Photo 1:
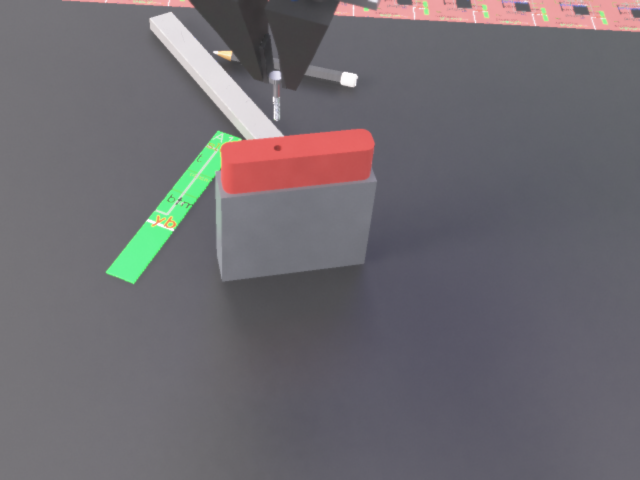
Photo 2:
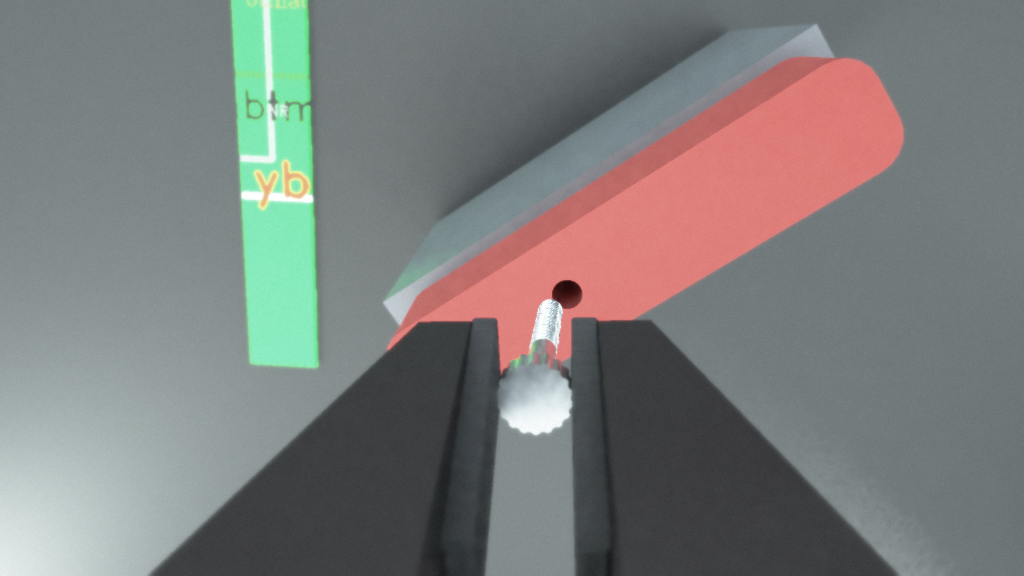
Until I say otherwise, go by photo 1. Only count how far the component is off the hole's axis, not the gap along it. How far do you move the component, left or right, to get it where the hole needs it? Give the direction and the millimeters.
1 mm right
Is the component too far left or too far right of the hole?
left
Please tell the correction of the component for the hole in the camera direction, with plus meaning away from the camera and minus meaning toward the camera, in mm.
-3 mm
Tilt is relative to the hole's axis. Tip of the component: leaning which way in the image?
Right
